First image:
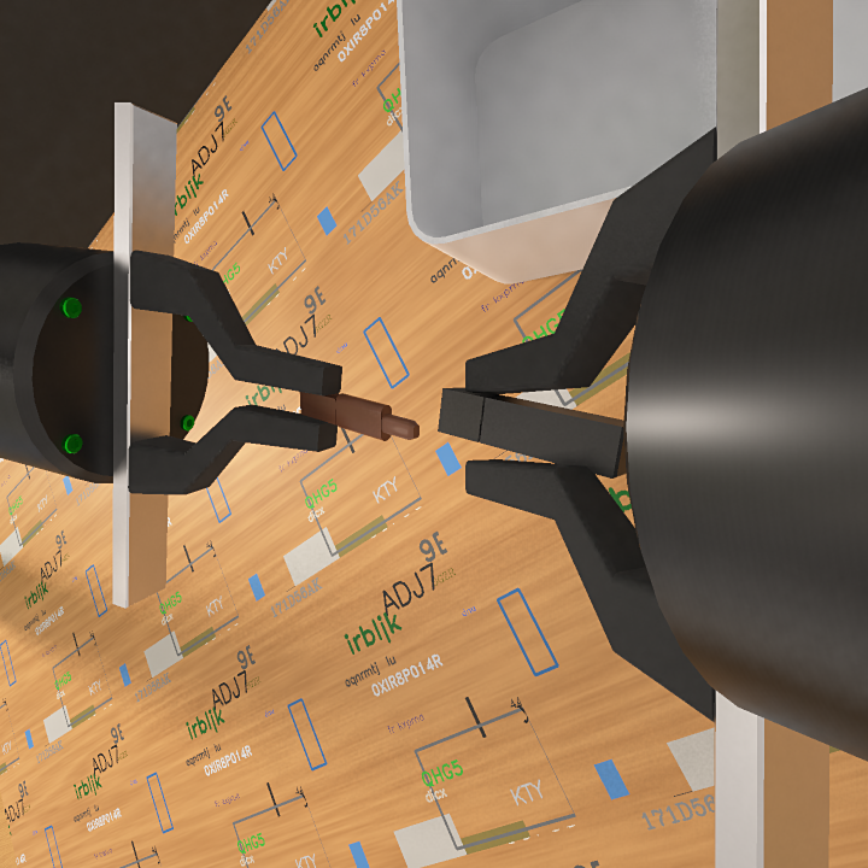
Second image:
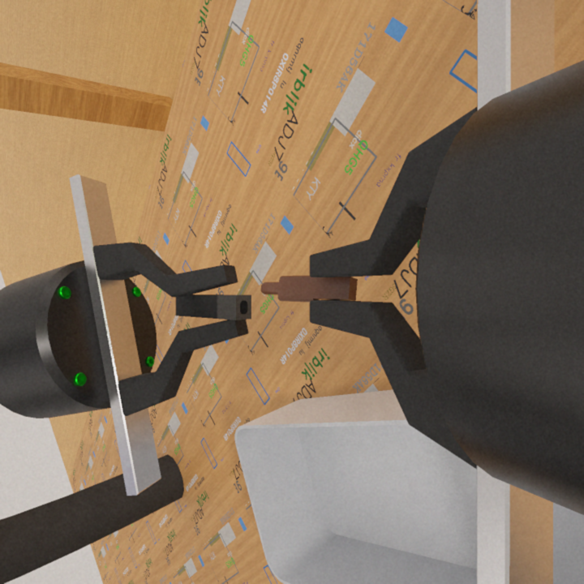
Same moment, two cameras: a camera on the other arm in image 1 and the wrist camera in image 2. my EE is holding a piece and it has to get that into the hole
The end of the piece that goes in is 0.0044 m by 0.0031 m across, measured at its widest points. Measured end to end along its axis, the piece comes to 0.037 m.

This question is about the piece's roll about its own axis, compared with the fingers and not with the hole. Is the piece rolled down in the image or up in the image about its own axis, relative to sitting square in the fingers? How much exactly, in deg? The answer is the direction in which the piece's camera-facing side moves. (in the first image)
8° down

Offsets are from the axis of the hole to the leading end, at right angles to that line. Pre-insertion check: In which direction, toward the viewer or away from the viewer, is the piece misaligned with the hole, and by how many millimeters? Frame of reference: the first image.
Away from the viewer, 2.2 mm

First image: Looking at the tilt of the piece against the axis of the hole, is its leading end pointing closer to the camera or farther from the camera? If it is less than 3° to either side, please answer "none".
none

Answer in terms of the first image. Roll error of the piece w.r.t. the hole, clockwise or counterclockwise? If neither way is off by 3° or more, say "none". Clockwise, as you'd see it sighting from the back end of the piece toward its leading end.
clockwise

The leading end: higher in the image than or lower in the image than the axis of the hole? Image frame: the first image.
lower

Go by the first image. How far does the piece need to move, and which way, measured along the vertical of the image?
6.6 mm toward the top

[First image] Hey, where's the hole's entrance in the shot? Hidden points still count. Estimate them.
(451, 409)

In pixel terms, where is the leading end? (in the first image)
(416, 431)

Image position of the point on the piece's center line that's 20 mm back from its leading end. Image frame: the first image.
(353, 413)

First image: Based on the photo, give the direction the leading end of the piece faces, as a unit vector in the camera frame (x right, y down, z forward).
[0.78, 0.22, -0.59]

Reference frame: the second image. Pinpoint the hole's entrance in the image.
(243, 307)

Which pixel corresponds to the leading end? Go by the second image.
(263, 288)

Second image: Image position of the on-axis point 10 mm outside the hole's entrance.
(263, 308)

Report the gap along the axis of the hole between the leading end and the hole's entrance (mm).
9.2

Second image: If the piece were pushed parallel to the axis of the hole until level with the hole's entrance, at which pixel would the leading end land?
(245, 288)

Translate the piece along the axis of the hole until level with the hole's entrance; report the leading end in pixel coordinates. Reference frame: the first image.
(449, 440)

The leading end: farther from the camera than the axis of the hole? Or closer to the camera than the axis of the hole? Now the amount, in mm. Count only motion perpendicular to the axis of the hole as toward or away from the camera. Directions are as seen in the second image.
0.4 mm farther
